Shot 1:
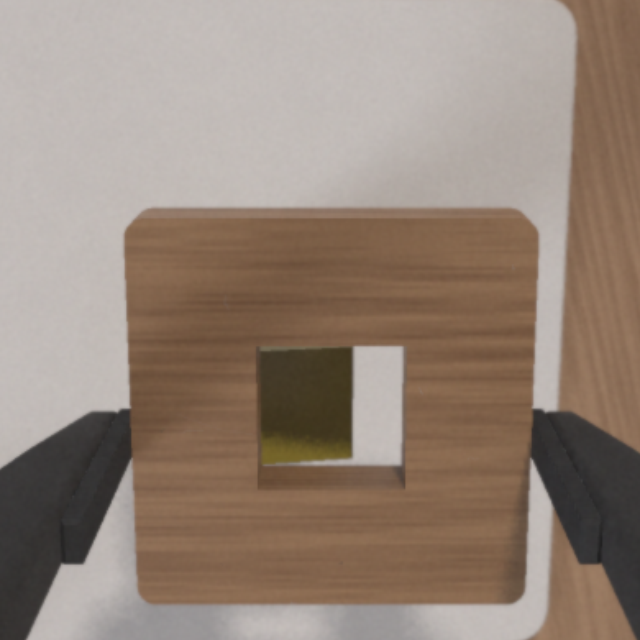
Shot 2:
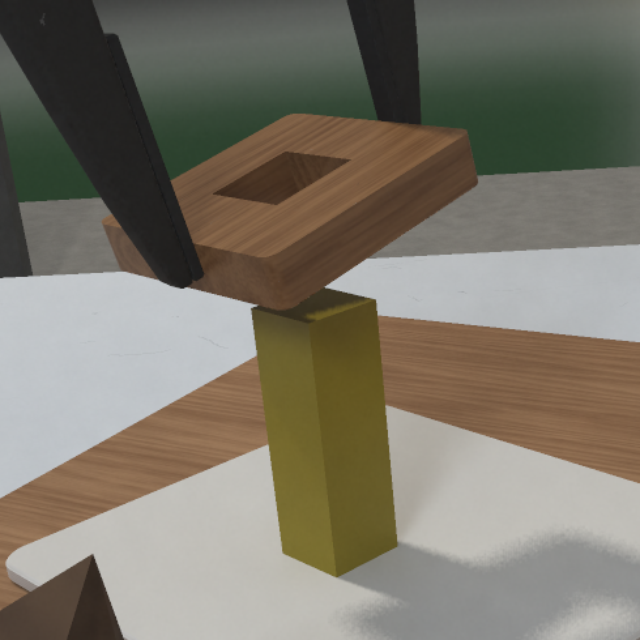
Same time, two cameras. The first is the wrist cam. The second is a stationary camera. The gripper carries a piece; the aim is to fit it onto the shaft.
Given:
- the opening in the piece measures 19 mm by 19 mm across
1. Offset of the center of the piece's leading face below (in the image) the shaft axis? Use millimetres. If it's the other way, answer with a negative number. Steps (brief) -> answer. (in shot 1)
Leading end at (331, 398), shaft at (296, 406)
Gap along the axis ≈ 13.8 mm
Pushed straight on, it lands at (309, 373)
Its miss has a component of 32.6 px up in the image
Scale that way ≈ 6.71 px/mm
Offset = 32.6 / 6.71 = 4.9 mm
=> -4.9

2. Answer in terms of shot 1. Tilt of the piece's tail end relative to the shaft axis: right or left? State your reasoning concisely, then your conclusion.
Leading end at (331, 398)
10 mm back along its center line: (331, 418)
If it were straight, that would be at (349, 418)
The difference has a component of 17.5 px left
At about 7.62 px/mm, that's 17.5 / 7.62 = 2.3 mm
Its tail end leans asin(2.3 / 10) = 13° that way, so its leading end points right
=> Left

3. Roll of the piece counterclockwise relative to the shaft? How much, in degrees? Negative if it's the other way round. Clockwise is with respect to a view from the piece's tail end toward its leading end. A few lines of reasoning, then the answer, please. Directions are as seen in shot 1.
Across its leading end, its midline runs from (140, 398) to (522, 398)
Matched to the shaft, that would run from (140, 397) to (522, 399)
So it's rolled about 0°
=> 0
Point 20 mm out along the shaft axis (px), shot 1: (327, 447)
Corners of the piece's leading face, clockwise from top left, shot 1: (133, 207), (529, 207), (515, 575), (147, 575)
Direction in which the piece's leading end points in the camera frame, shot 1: [0.00, -0.26, 0.96]
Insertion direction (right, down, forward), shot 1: [-0.23, -0.26, 0.94]
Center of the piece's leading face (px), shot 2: (296, 226)
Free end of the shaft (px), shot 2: (313, 303)
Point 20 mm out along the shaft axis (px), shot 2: (302, 198)
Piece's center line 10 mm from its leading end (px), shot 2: (281, 177)
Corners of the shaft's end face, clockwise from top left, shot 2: (250, 308), (317, 285), (376, 299), (308, 323)
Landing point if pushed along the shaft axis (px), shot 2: (304, 297)
